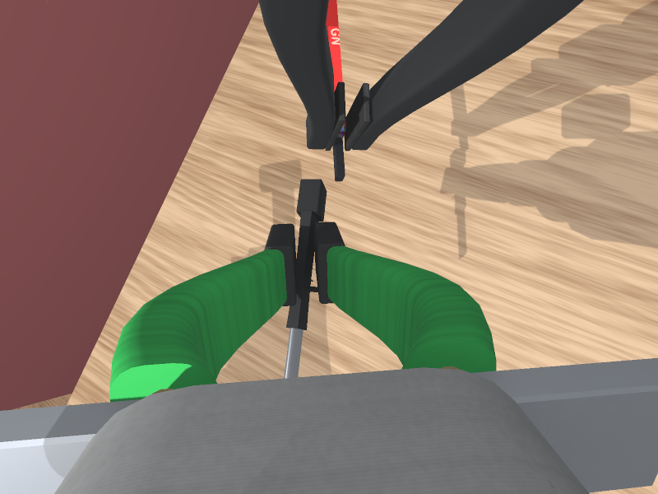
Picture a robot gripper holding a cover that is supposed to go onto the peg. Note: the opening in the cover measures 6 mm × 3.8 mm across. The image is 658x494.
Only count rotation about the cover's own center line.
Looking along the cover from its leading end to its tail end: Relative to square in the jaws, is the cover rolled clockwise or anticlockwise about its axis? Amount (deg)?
clockwise, 14 degrees
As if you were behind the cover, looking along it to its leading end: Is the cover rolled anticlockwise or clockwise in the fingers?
anticlockwise
